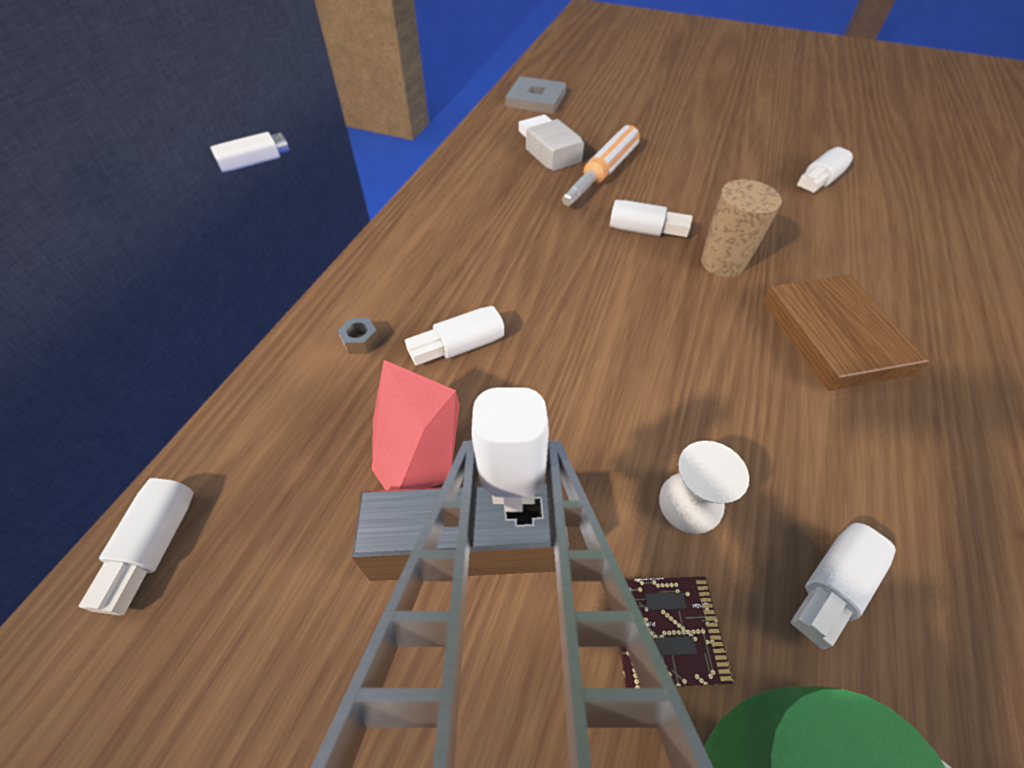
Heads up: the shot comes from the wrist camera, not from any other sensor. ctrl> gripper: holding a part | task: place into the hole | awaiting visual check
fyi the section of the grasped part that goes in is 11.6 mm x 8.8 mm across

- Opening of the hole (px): [523, 508]
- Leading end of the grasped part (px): [513, 493]
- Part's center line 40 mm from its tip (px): [510, 426]
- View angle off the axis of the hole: 23 degrees
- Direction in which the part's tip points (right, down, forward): [0.02, 0.54, 0.84]
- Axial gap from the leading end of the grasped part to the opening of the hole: 27.3 mm
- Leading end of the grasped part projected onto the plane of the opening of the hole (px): [512, 528]
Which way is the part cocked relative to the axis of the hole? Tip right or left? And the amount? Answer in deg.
Right, 1 degree
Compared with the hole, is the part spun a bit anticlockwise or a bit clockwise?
clockwise
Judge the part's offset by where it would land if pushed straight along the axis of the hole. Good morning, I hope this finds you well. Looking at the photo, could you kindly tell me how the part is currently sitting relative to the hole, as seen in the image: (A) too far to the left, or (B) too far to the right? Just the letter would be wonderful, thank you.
A
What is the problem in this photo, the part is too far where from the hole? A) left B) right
A
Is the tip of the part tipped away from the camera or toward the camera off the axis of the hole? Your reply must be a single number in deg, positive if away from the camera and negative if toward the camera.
4
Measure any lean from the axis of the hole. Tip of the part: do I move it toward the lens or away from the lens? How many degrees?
Toward the lens, 4°
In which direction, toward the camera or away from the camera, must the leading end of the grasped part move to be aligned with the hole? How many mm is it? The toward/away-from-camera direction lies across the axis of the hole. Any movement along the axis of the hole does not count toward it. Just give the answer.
Away, 7.0 mm
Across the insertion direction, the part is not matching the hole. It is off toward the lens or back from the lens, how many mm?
Toward the lens, 7.0 mm.
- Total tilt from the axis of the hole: 4 degrees
